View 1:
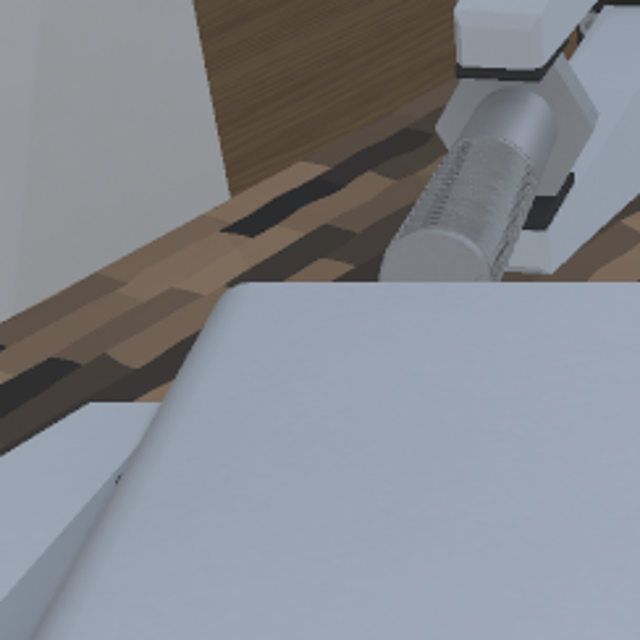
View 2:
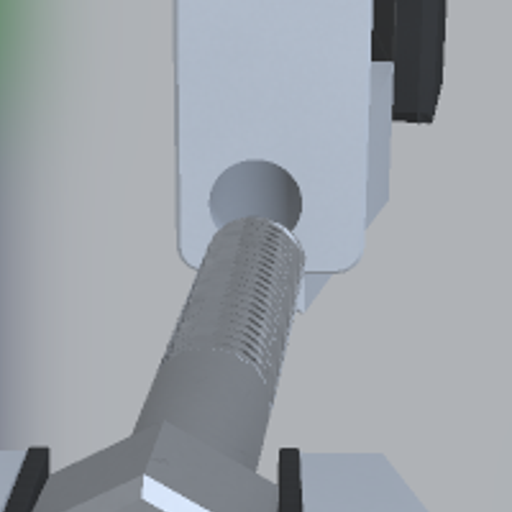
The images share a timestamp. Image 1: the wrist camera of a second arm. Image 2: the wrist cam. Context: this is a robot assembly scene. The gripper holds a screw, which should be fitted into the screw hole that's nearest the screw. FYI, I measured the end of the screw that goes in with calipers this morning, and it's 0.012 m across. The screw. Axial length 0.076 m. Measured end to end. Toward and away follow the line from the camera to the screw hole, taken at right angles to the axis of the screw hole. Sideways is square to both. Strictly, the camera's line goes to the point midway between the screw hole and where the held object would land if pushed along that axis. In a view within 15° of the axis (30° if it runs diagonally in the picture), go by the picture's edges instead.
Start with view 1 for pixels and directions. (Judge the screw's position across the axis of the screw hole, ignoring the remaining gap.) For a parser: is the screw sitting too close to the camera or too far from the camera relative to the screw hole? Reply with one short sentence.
It is too close to the camera.
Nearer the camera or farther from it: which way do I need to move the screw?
Farther from it.
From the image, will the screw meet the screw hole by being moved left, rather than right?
Yes
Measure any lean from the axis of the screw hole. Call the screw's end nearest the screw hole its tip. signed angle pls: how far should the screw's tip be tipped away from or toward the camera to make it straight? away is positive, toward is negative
+5°
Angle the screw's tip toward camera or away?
away
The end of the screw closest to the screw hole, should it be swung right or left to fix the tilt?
It should be swung right.
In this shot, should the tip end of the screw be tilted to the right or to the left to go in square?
It should be tilted to the right.
